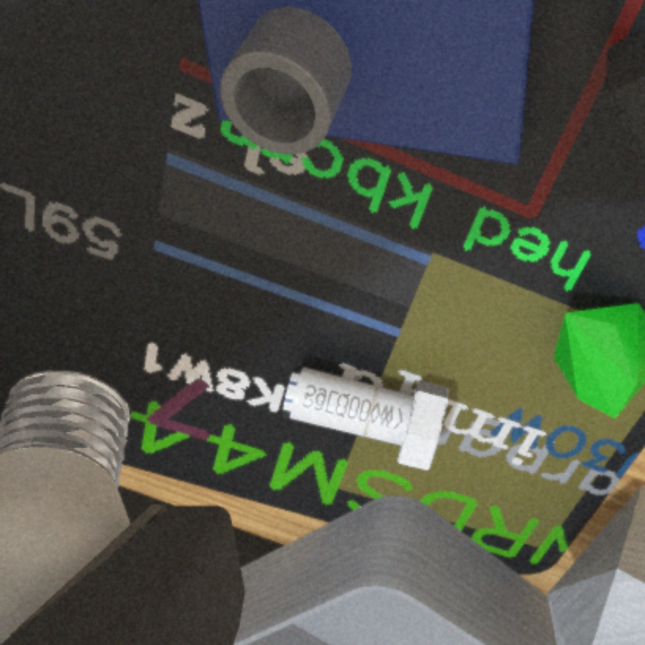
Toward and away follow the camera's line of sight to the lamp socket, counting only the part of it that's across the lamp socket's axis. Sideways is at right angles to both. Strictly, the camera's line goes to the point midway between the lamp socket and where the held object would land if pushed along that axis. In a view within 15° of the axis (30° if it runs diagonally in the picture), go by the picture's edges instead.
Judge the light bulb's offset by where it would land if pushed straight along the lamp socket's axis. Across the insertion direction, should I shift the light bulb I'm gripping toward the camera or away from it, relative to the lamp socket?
I should shift it away from the camera.
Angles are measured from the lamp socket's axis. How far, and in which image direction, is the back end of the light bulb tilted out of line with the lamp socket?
10.1° to the right
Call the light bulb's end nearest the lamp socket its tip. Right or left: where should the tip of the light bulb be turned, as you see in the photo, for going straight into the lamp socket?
right
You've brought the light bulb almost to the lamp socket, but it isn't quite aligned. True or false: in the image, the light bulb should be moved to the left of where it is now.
False
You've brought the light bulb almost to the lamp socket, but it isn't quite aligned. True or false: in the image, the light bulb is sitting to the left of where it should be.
True
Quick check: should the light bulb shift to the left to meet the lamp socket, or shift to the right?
It should shift to the right.
